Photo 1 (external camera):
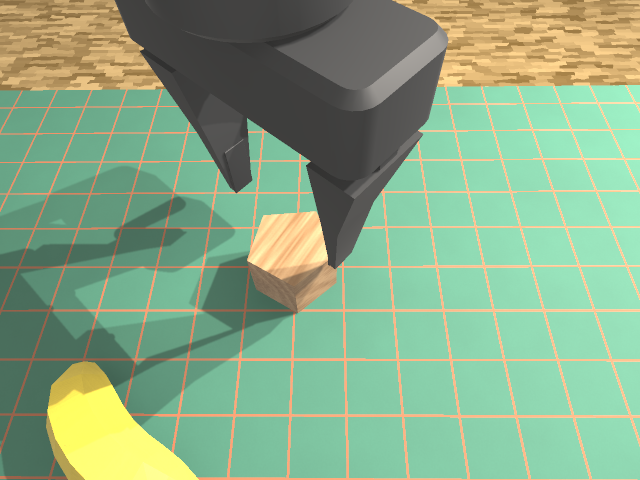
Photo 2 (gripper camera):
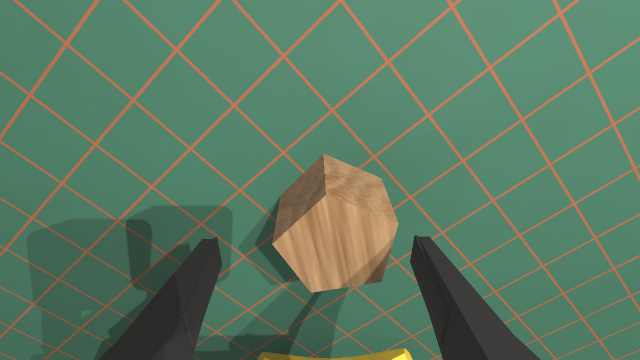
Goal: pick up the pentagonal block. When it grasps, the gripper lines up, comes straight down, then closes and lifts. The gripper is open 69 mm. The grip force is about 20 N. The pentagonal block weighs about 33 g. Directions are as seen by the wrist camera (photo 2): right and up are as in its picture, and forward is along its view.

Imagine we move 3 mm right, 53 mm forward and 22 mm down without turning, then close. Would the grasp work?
No

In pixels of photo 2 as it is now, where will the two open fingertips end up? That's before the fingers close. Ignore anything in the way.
[257, 271] and [389, 269]

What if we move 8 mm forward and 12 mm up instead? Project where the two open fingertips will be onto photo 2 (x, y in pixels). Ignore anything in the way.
[226, 216] and [405, 214]

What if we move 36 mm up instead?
[220, 149] and [411, 148]

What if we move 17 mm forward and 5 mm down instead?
[232, 254] and [400, 252]

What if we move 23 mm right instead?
[283, 250] and [475, 248]

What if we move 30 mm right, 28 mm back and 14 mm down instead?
[297, 323] and [546, 319]

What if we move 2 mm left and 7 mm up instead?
[213, 231] and [405, 229]

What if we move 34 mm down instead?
[220, 345] and [411, 342]
